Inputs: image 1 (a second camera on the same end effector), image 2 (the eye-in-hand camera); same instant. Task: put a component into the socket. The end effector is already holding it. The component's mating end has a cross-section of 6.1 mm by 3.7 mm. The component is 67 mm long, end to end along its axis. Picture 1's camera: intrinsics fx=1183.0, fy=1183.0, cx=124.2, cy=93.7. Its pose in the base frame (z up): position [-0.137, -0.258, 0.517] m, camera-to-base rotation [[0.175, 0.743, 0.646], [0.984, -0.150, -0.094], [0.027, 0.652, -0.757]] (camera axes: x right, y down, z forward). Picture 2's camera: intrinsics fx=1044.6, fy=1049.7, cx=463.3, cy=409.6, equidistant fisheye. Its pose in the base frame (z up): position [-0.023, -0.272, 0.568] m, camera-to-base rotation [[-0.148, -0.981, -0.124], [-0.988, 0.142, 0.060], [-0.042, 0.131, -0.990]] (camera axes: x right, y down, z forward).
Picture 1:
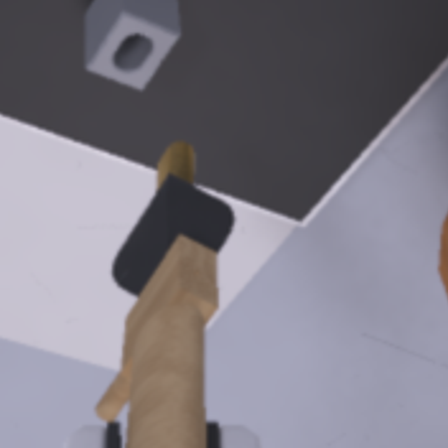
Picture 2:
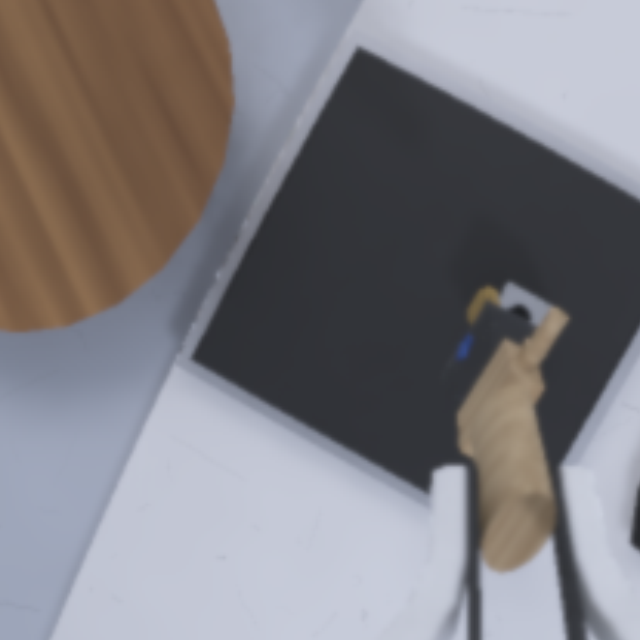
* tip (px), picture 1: (175, 160)
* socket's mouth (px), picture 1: (132, 53)
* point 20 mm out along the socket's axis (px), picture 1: (137, 150)
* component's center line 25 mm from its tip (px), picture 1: (171, 257)
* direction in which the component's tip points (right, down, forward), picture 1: [0.06, -0.39, 0.92]
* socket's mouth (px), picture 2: (514, 323)
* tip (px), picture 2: (483, 304)
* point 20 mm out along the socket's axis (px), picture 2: (515, 330)
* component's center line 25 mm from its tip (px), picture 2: (493, 367)
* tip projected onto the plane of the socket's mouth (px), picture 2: (486, 301)
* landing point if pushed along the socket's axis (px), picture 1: (168, 73)

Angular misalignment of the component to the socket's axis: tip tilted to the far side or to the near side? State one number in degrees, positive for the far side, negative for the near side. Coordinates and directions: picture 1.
18.0

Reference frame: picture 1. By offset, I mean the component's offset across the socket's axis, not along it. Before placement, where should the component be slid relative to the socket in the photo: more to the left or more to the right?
It should be slid more to the left.

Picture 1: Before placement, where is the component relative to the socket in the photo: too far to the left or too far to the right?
It's too far to the right.

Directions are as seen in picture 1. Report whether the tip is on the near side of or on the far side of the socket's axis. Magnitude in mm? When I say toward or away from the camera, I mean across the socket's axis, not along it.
far side, 4.1 mm

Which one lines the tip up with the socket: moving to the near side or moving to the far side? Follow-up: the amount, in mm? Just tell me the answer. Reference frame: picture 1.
near side, 4.1 mm

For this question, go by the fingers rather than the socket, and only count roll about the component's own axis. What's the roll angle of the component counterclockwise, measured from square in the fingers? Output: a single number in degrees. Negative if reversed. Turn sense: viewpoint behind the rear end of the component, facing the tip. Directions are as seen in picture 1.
-30.1

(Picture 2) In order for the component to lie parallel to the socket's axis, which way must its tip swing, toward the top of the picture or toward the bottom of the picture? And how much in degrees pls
down, 17.8°

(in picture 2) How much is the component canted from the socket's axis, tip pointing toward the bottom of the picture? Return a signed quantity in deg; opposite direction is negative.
-17.8
